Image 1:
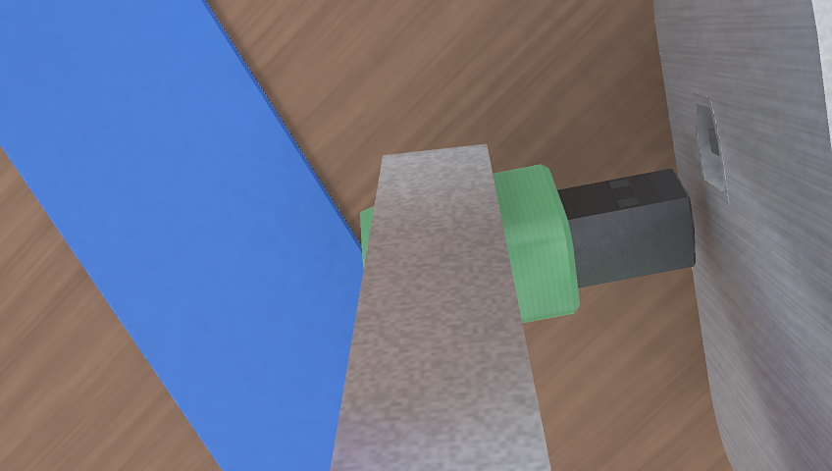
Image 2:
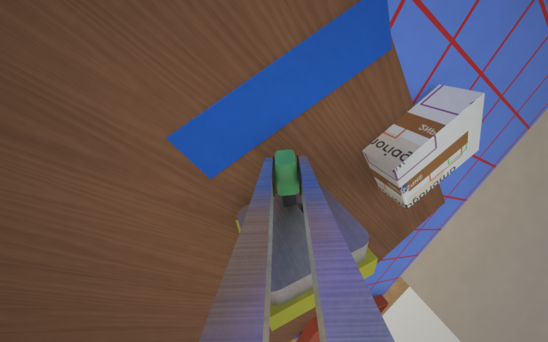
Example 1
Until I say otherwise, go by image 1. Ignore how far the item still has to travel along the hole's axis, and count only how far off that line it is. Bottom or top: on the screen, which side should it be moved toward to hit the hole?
top

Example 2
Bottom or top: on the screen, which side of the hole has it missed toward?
bottom

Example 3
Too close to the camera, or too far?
Too far.

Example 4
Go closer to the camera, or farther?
Closer.

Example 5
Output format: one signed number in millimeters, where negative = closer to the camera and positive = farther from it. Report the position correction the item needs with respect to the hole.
-6.9

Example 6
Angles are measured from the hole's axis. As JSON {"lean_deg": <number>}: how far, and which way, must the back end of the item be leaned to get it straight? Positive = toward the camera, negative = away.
{"lean_deg": -3}
